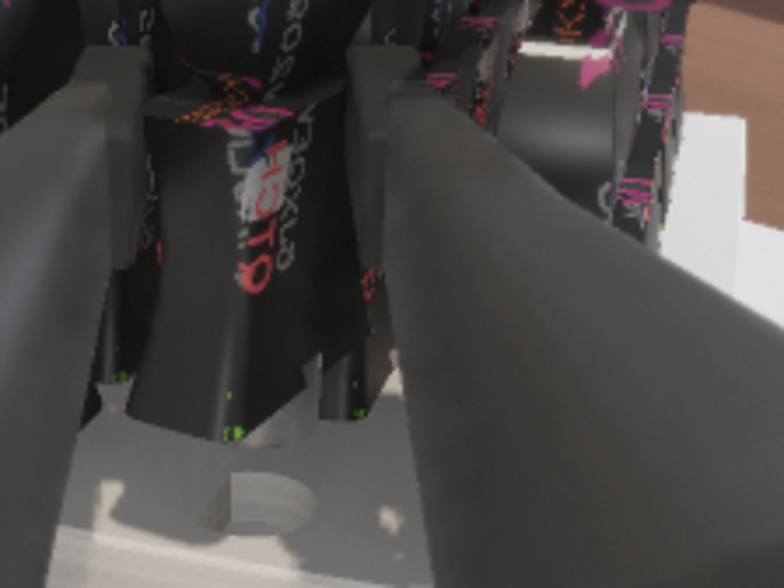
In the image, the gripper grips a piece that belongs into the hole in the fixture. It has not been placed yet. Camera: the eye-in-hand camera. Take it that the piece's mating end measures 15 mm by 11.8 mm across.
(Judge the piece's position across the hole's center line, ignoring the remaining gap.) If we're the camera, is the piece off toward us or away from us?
away from us
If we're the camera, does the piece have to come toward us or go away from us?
toward us
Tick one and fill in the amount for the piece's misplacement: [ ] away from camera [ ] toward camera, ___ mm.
Away from camera, 5.3 mm
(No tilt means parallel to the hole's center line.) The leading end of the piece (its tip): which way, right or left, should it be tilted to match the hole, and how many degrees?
Right, 1.9°
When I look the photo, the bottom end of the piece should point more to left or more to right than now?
right
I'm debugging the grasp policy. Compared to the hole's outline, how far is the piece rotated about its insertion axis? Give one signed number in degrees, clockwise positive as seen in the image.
9.1°
